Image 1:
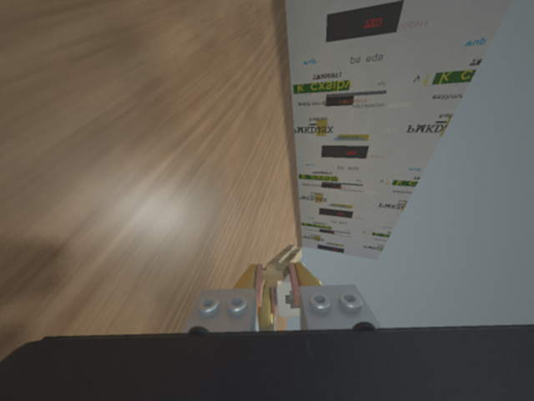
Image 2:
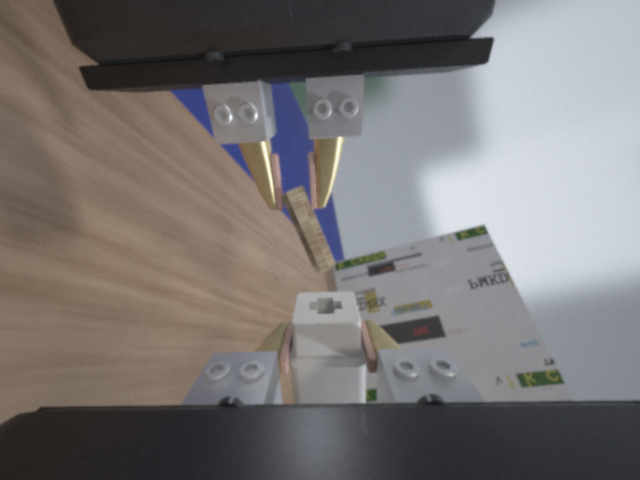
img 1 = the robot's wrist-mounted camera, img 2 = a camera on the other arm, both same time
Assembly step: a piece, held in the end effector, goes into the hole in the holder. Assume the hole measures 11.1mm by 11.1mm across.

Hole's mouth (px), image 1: (294, 299)
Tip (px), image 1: (293, 253)
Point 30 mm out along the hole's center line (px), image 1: (301, 329)
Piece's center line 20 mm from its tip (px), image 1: (283, 263)
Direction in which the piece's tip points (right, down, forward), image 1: [0.39, -0.05, 0.92]
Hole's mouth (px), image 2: (325, 305)
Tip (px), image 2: (325, 267)
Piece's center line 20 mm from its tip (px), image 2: (307, 226)
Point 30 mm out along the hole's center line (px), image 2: (322, 217)
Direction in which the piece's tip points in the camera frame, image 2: [0.39, 0.89, 0.25]
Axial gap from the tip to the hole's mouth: 3.3 mm
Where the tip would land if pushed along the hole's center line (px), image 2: (325, 274)
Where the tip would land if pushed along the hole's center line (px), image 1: (292, 251)
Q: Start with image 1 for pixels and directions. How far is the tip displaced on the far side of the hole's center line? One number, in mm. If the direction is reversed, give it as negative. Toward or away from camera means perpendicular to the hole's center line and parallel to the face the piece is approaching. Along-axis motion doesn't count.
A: -27.8
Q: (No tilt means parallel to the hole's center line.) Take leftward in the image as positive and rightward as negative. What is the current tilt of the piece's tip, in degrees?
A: -20°
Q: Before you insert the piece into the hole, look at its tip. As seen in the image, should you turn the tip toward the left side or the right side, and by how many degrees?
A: The left side, 20 degrees
